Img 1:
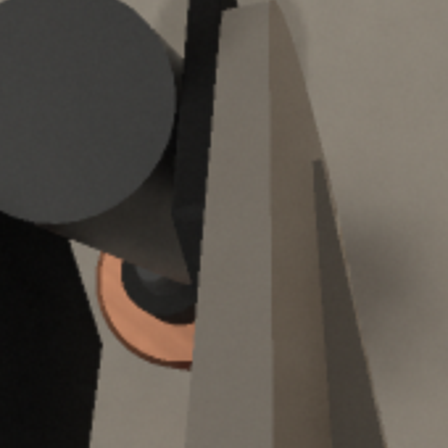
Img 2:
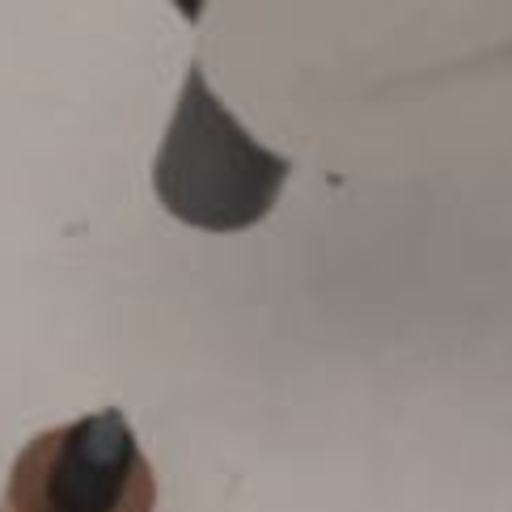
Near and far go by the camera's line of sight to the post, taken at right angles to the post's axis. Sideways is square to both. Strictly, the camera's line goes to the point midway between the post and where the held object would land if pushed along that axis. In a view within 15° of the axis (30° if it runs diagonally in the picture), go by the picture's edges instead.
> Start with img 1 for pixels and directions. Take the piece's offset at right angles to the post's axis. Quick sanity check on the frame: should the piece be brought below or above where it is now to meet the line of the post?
Below
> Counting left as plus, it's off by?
-8.9 mm
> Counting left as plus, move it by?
8.9 mm
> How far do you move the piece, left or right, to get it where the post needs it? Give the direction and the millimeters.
8.9 mm left
